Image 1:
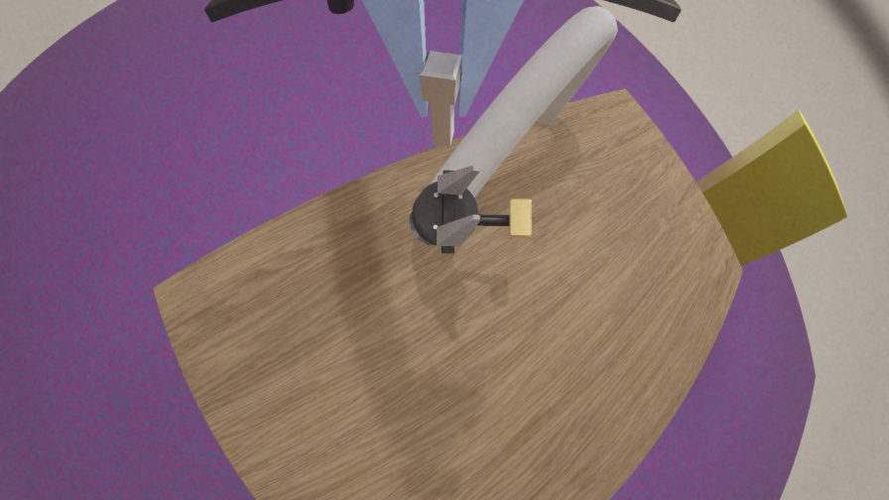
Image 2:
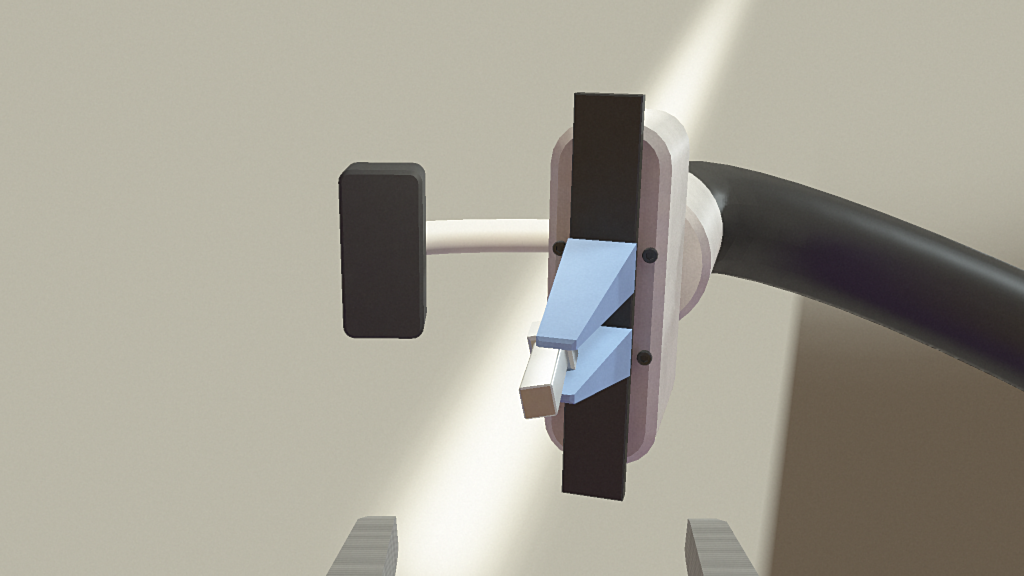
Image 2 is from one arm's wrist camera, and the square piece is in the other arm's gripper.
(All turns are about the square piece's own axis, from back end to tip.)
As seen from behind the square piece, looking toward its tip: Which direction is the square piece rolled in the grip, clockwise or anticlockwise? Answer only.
Clockwise
